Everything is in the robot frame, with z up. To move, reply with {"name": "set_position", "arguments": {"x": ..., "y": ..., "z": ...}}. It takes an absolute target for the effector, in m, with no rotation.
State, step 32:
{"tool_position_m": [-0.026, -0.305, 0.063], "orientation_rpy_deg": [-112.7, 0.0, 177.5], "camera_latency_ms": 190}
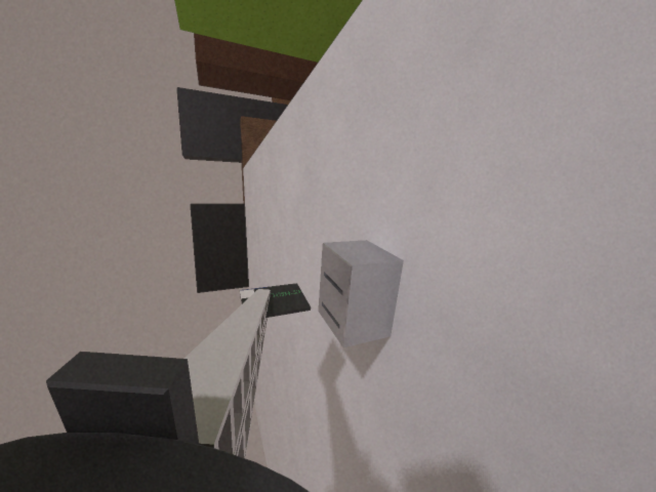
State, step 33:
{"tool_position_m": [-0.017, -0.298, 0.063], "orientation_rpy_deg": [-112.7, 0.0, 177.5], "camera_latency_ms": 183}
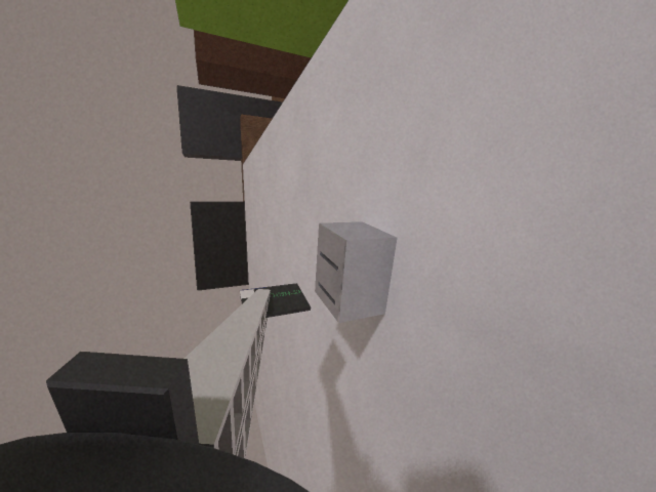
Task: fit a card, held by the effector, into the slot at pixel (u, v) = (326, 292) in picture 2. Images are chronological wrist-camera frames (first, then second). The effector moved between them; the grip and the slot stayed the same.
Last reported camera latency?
183 ms
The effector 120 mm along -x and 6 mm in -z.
{"name": "set_position", "arguments": {"x": -0.137, "y": -0.298, "z": 0.057}}
